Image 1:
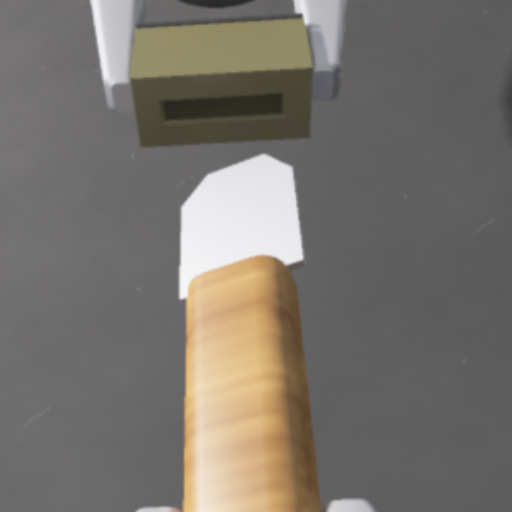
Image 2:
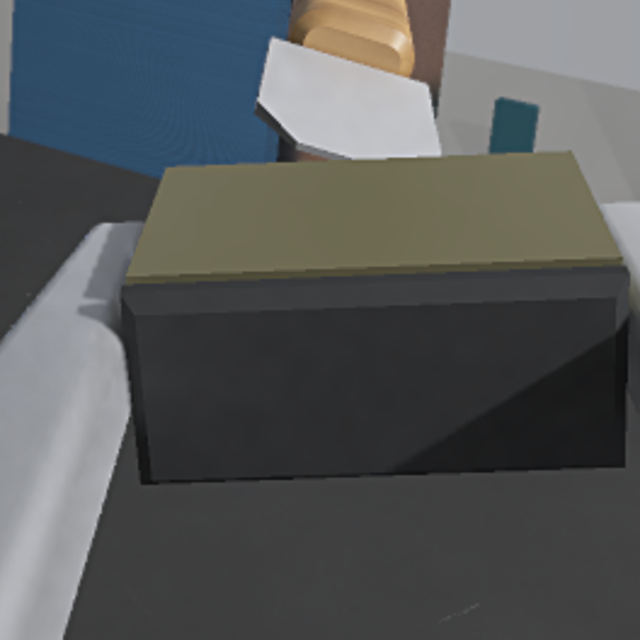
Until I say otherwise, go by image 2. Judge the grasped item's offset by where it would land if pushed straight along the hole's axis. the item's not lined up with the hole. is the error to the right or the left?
to the left
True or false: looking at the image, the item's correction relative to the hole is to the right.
True
